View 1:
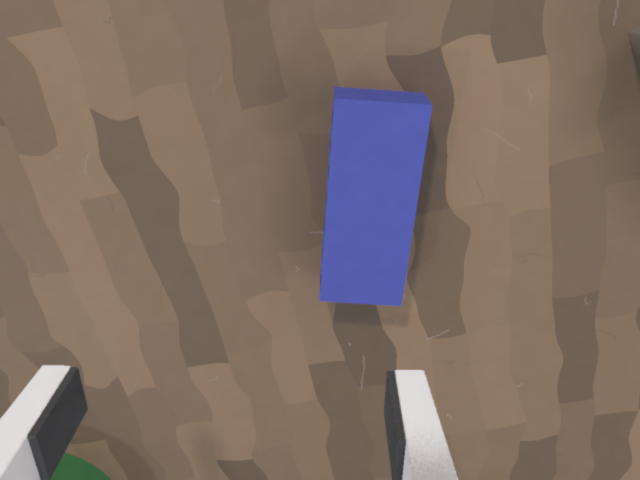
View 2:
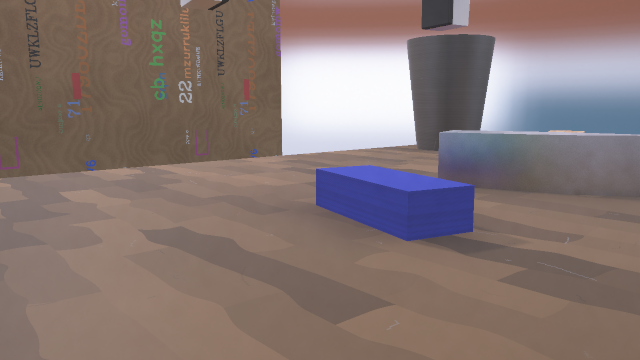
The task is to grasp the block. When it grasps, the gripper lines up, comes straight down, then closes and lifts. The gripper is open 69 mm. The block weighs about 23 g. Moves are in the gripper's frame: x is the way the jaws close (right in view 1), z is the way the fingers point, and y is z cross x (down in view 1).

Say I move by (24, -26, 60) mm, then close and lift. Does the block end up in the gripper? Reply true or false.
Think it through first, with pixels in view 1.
Open fingertips: (224, 188) and (451, 190)
Their height above the table: 5 mm
Way in: clear.
The fingers overlap it by 10 mm from their tips.
Width at the pads: 26 mm
Once gripped, the pads press on it head-on.
Weight: about 23 g
Center of mass: (369, 201), 3 mm horizontally from the middle of where it's gripped
The pads can hold that.
Answer: true

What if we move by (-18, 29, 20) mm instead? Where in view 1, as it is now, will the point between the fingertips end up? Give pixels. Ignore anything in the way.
(188, 418)

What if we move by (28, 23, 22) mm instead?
(350, 399)
